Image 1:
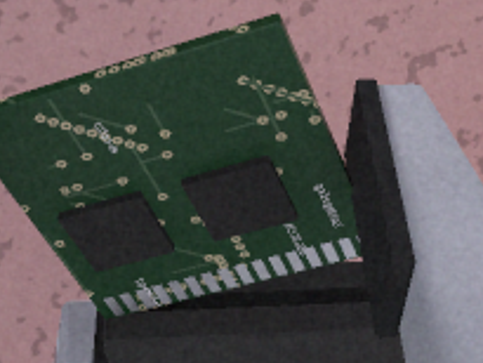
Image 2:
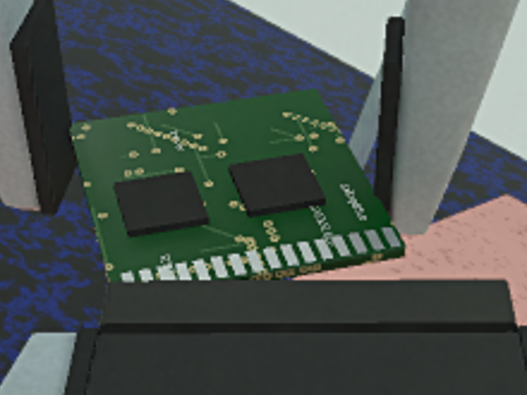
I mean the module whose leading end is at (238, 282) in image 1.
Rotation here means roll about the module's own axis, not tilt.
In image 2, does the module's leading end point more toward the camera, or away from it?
toward

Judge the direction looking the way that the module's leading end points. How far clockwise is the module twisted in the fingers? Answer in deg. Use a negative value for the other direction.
0
